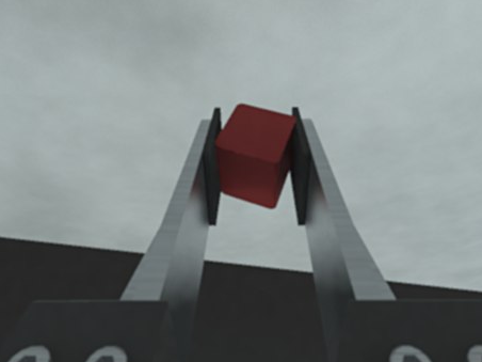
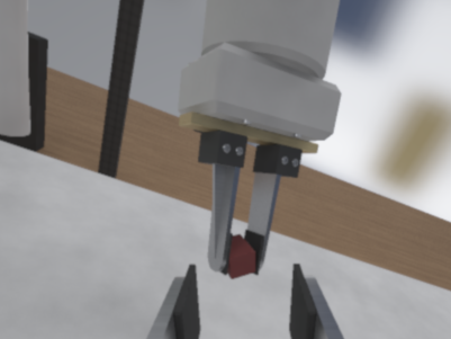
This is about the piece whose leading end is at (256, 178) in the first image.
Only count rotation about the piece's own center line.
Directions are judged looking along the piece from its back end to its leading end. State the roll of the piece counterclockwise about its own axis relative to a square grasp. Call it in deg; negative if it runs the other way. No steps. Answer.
-20

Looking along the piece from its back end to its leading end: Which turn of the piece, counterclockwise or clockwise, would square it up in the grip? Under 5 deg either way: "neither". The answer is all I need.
Counterclockwise

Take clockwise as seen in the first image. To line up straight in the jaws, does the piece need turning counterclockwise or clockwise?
Counterclockwise
